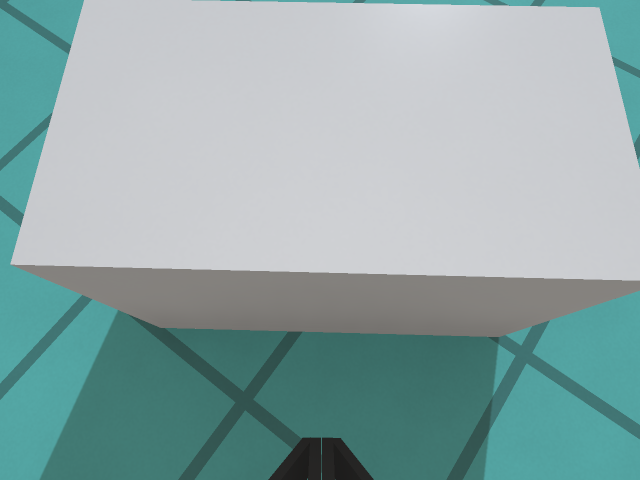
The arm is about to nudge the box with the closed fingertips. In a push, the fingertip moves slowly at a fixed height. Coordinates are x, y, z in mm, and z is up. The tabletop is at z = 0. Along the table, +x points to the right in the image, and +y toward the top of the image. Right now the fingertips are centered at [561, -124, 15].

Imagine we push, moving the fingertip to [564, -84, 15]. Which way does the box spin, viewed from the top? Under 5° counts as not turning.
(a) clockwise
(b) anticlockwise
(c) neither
c

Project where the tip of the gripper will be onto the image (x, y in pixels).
[334, 266]

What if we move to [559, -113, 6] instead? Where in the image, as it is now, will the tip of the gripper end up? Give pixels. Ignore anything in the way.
[315, 395]
